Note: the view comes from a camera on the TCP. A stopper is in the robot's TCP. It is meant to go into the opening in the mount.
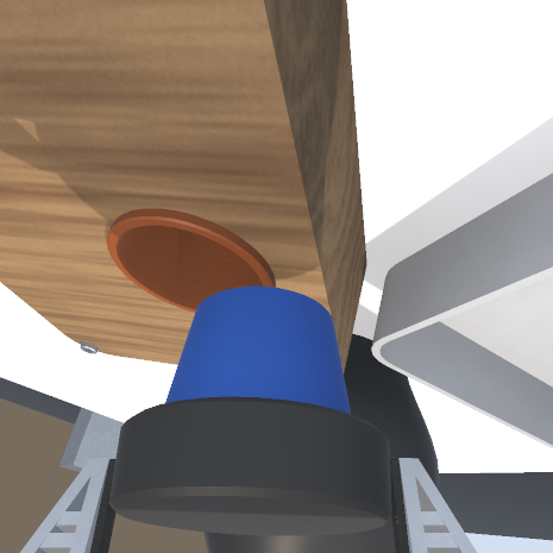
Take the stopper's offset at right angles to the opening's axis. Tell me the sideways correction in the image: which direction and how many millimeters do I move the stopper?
Left, 16.6 mm
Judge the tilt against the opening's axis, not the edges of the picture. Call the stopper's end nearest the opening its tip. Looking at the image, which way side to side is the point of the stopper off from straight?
Left
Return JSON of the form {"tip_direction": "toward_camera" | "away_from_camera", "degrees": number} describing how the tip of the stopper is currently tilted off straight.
{"tip_direction": "away_from_camera", "degrees": 5}
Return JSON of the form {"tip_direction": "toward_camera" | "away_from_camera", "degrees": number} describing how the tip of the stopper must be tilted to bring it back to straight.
{"tip_direction": "toward_camera", "degrees": 5}
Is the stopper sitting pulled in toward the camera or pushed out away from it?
Pulled in toward the camera, 16.3 mm.
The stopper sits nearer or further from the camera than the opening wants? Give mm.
Nearer, 16.3 mm.
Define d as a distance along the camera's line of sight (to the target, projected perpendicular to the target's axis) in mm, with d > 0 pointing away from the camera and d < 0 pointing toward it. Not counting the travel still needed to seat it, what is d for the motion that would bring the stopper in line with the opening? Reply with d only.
16.3
